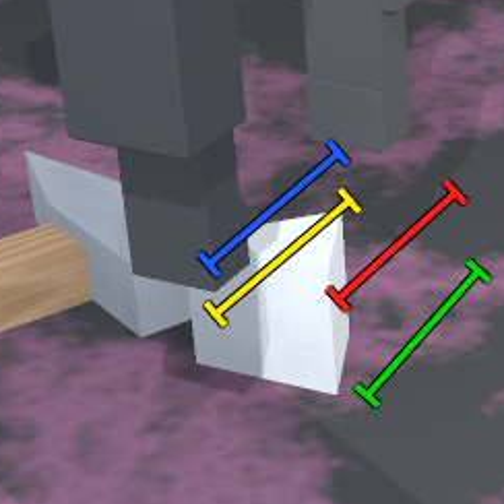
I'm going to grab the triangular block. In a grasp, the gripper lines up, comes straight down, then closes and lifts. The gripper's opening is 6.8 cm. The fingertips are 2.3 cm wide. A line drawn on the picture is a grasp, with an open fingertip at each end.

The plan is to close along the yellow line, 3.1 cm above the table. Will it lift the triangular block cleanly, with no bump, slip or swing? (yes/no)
yes
